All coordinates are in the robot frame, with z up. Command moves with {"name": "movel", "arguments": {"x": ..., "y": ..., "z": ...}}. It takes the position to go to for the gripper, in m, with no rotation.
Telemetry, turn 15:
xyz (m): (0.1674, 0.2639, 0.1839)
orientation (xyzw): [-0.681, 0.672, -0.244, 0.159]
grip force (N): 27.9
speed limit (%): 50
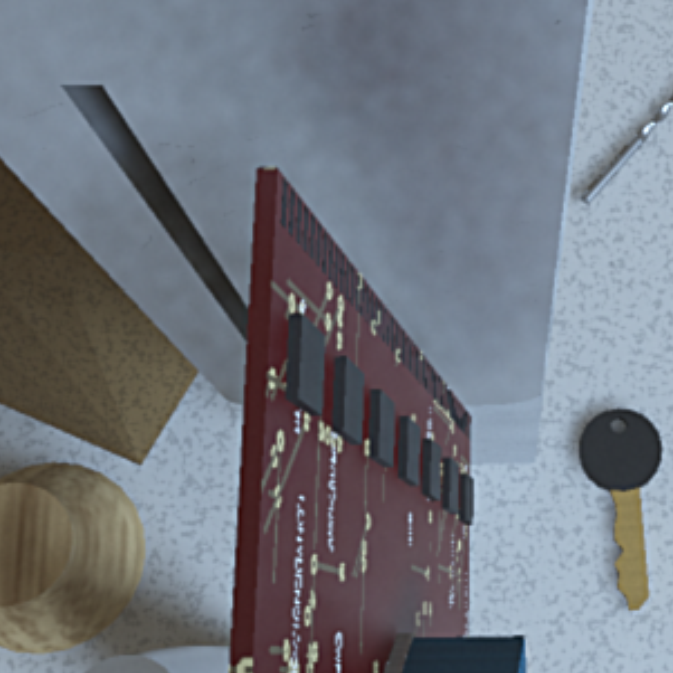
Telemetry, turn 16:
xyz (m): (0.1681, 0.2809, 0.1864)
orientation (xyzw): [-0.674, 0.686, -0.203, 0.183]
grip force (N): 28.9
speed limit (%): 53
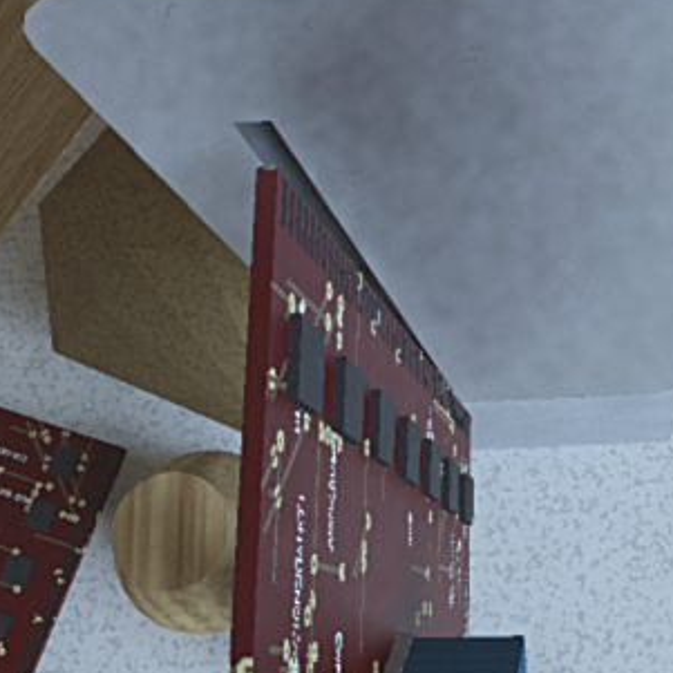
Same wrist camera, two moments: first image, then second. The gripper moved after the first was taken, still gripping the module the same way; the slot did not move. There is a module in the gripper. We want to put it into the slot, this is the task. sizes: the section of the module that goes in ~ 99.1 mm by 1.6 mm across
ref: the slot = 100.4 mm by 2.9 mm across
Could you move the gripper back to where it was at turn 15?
{"name": "movel", "arguments": {"x": 0.1674, "y": 0.2639, "z": 0.1839}}
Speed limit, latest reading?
53%
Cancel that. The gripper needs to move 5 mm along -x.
{"name": "movel", "arguments": {"x": 0.1631, "y": 0.2809, "z": 0.1864}}
